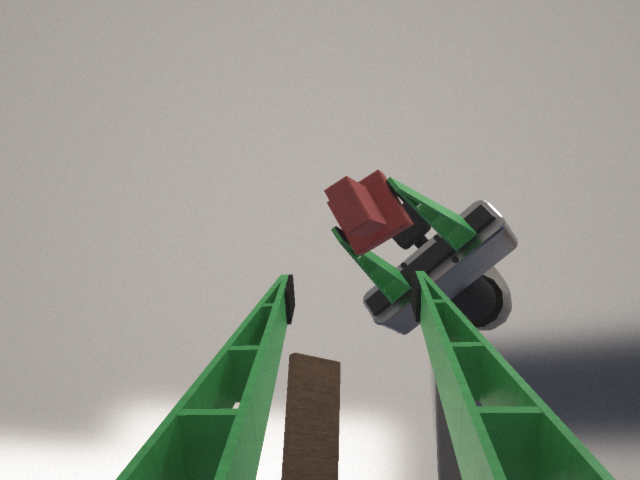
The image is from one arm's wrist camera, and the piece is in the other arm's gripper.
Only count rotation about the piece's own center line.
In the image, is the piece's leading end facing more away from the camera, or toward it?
toward
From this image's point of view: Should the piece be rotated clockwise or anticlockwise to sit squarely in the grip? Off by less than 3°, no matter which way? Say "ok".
anticlockwise
